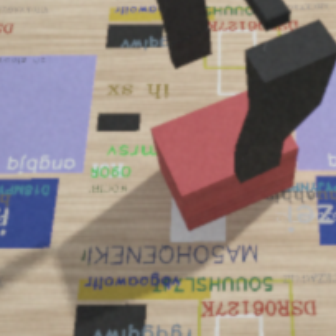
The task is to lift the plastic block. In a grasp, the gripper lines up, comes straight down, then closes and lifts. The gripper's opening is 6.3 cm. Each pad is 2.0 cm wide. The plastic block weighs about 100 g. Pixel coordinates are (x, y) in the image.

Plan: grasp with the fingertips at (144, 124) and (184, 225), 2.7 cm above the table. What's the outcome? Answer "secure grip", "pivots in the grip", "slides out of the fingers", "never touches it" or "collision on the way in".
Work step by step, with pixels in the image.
Way in: clear.
The fingers overlap it by 1.8 cm from their tips.
Width at the pads: 4.1 cm
Once gripped, the pads press on it head-on.
Weight: about 100 g
Center of mass: (225, 158), 2.9 cm horizontally from the middle of where it's gripped
The pads can hold that.
Answer: secure grip
